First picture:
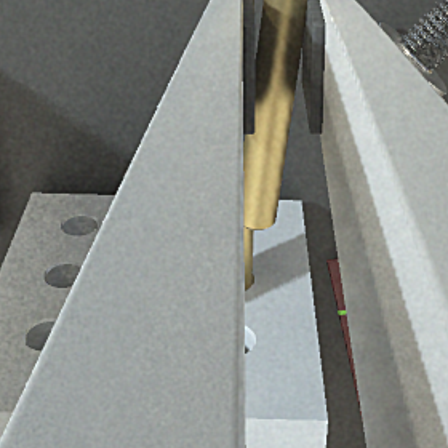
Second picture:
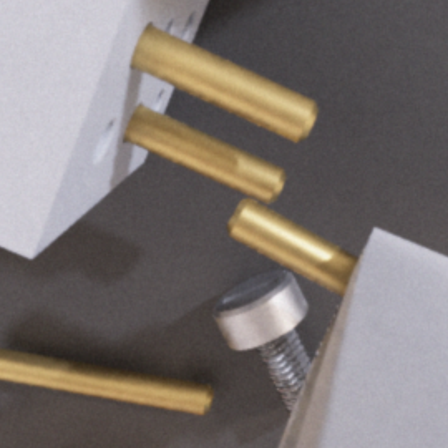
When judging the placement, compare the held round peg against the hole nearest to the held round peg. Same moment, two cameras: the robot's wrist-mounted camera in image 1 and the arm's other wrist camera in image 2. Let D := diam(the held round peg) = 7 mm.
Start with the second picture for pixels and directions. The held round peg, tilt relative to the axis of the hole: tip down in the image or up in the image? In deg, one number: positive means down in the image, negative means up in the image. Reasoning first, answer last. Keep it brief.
Tip at (233, 213)
20 mm back along its center line: (340, 271)
If it were straight, that would be at (344, 262)
The difference has a component of 9.8 px down in the image
At about 6.03 px/mm, that's 9.8 / 6.03 = 1.6 mm
Its rear end leans asin(1.6 / 20) = 5° that way, so its tip points up in the image
So: -5

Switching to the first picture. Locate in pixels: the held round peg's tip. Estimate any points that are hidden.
(254, 222)

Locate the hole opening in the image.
(233, 339)

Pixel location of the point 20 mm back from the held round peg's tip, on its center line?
(269, 115)

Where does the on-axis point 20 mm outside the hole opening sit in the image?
(236, 240)

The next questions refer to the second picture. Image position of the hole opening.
(104, 141)

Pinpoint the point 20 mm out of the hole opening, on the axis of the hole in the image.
(222, 193)

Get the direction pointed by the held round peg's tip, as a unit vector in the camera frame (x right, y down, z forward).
[-0.86, -0.48, -0.15]

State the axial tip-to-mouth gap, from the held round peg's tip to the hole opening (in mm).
22.8 mm

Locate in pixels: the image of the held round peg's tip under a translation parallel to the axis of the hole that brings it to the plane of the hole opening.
(101, 155)

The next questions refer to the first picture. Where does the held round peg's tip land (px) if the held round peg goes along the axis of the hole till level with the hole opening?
(249, 334)
